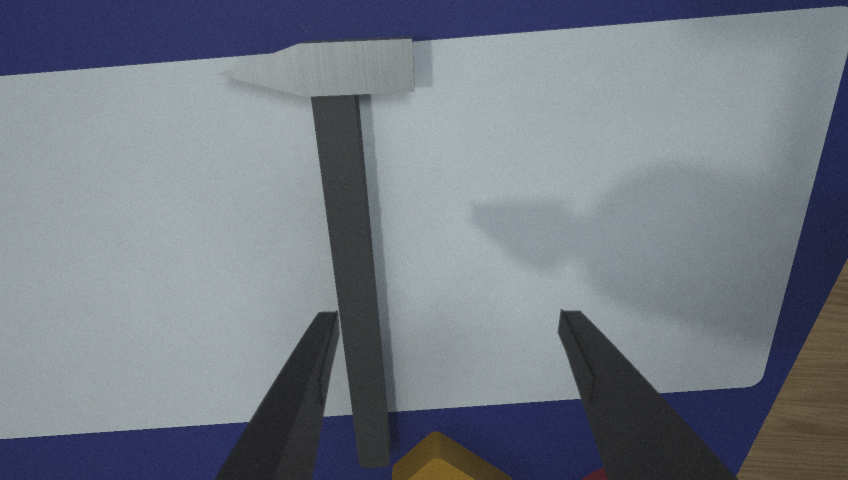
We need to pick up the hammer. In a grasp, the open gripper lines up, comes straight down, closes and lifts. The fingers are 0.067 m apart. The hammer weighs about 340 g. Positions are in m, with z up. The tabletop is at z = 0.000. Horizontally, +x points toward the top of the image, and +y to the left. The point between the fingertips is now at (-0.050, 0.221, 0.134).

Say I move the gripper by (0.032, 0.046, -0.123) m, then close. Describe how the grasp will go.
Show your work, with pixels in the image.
Open fingertips: (274, 127) and (409, 127)
Their height above the table: 0.012 m
Way in: clear.
The fingers overlap it by 0.005 m from their tips.
Width at the pads: 0.020 m
Once gripped, the pads press on it head-on.
Weight: about 340 g
Center of mass: (341, 111), 0.008 m horizontally from the middle of where it's gripped
The pads can hold that.
Answer: It's held firmly, and lifts cleanly.

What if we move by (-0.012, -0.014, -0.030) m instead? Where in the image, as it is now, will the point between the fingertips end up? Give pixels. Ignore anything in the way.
(480, 301)
